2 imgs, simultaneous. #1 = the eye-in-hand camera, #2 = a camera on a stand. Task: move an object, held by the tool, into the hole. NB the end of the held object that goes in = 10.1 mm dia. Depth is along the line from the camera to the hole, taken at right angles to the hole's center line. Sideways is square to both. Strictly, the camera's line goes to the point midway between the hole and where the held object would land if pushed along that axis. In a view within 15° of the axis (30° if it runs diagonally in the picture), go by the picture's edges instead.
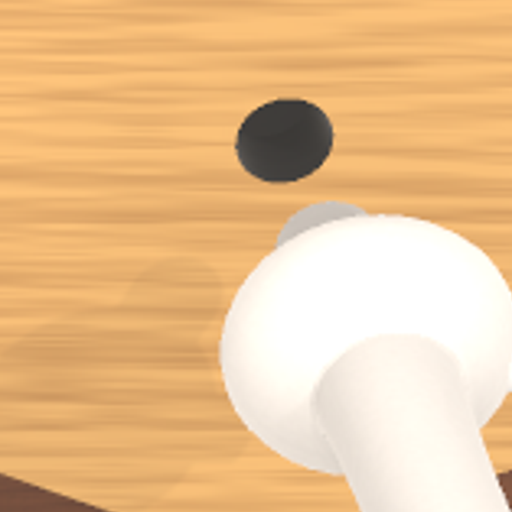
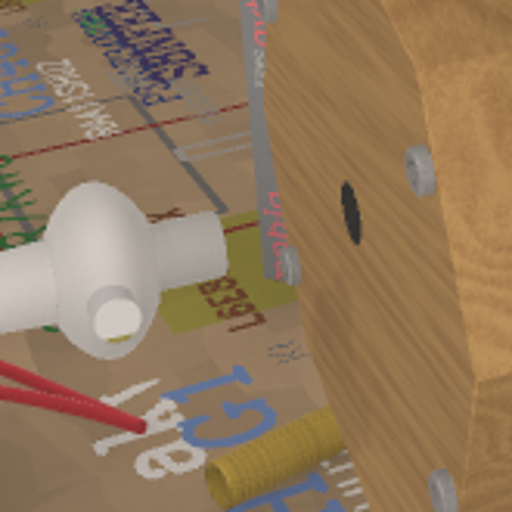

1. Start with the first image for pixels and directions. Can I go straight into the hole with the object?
Yes. It's lined up and straight, so slide it straight in.
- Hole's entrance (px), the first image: [284, 141]
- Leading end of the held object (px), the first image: [326, 243]
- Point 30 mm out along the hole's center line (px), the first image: [347, 294]
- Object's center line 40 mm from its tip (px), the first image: [432, 503]
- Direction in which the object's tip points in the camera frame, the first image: [0.02, -0.48, 0.88]
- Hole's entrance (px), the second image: [351, 212]
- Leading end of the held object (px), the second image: [219, 242]
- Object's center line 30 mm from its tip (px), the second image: [17, 288]
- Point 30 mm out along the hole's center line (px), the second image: [160, 256]
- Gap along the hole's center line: 21.0 mm
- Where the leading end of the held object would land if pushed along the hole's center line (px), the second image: [351, 212]
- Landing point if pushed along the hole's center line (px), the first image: [284, 140]
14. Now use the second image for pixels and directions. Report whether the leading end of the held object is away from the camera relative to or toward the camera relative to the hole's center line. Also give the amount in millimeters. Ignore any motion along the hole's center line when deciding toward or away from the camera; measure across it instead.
Toward, 0.1 mm
